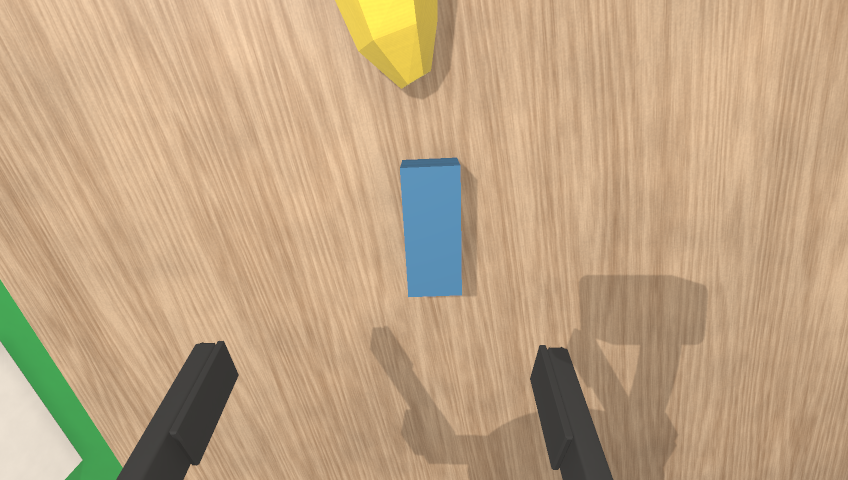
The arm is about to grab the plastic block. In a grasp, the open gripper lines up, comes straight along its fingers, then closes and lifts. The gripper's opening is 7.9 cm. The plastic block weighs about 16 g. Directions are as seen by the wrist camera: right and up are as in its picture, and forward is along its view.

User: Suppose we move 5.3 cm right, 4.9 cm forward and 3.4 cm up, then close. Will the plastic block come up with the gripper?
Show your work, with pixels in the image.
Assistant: Open fingertips: (431, 232) and (636, 234)
Their height above the table: 1.1 cm
Way in: a finger hits the plastic block at (429, 256).
Answer: No.
